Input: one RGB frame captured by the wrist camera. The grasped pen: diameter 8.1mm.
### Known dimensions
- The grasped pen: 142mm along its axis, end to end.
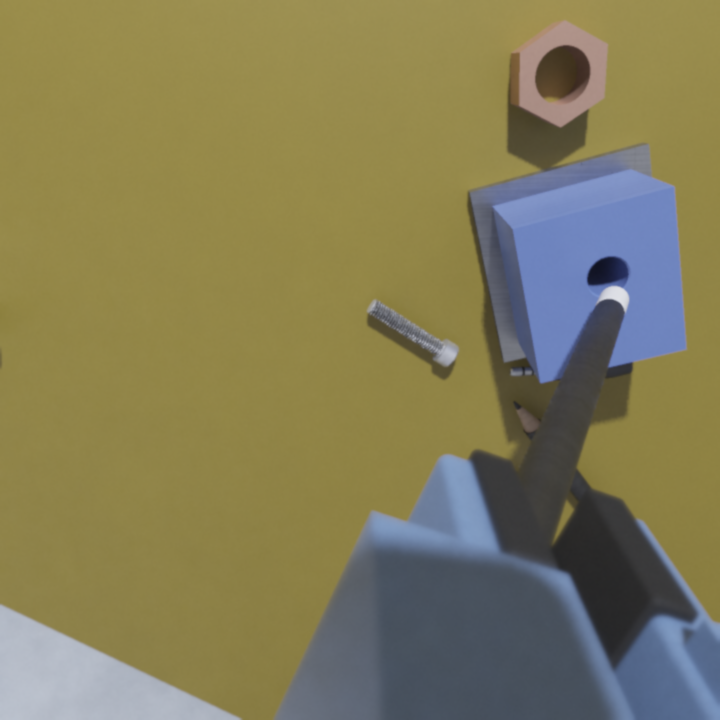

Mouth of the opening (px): (608, 277)
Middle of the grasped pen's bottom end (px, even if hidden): (614, 299)
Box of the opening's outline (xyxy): [587, 257, 629, 296]
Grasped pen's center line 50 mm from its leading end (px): (591, 357)
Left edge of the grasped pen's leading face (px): (603, 297)
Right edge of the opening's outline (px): (629, 277)
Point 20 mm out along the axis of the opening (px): (633, 299)
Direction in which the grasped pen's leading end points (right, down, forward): [0.44, -0.34, 0.83]
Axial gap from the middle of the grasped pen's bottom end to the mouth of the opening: 8 mm
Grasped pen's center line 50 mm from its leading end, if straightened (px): (693, 374)
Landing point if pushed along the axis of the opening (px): (604, 290)
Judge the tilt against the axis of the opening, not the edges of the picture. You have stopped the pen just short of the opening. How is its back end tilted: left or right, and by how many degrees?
Left, 25°
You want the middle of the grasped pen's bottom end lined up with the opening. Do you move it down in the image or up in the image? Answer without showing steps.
Up
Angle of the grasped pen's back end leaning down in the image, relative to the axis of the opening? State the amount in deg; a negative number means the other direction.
-2
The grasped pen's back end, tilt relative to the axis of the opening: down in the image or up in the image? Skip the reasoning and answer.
Up
